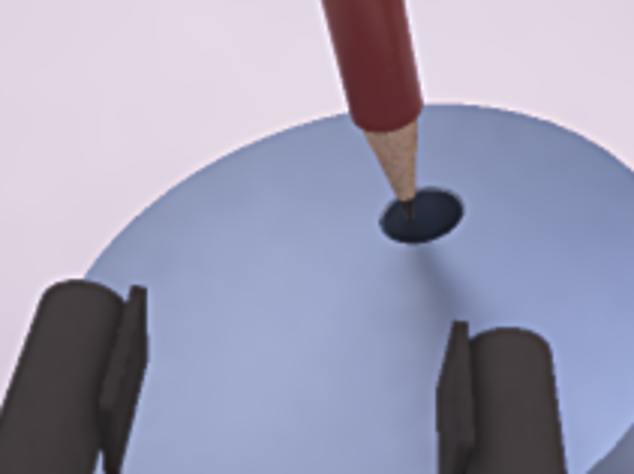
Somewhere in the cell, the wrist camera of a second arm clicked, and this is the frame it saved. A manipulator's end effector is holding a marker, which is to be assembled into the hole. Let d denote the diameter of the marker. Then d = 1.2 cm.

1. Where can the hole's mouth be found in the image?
(421, 214)
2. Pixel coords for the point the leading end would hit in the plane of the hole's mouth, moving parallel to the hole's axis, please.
(413, 227)
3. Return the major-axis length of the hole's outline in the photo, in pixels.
82 px
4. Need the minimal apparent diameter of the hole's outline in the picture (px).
52 px
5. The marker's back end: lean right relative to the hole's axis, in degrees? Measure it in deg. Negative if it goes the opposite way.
2
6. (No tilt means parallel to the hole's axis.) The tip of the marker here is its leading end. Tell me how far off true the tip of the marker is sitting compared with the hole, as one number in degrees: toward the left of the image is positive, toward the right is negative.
2°
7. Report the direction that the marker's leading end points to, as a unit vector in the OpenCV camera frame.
[0.20, 0.64, 0.74]
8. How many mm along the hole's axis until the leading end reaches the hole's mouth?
2.3 mm
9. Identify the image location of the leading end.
(410, 218)
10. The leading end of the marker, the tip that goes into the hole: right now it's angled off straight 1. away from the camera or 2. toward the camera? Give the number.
1
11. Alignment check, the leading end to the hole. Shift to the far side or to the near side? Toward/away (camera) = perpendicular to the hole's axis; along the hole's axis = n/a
far side
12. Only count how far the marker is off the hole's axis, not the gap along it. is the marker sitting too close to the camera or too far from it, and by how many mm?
too close to the camera, 3.1 mm
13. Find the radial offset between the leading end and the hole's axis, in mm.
3.7 mm
